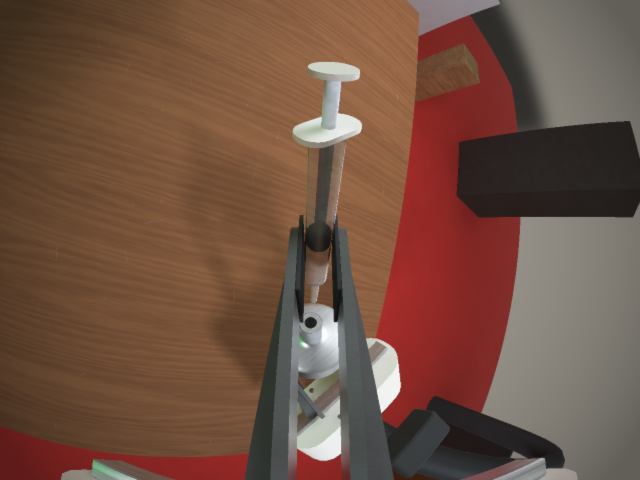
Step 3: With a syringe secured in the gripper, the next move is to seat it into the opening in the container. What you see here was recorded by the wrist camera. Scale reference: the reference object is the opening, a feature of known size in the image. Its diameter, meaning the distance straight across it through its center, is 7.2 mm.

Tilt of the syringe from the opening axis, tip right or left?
Left
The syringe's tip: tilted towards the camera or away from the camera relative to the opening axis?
Away
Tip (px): [313, 299]
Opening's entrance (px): [310, 322]
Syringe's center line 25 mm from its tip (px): [315, 272]
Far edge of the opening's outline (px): [310, 317]
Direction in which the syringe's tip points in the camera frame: [-0.06, 0.64, 0.77]
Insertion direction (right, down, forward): [0.00, 0.66, 0.76]
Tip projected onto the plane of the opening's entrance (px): [314, 322]
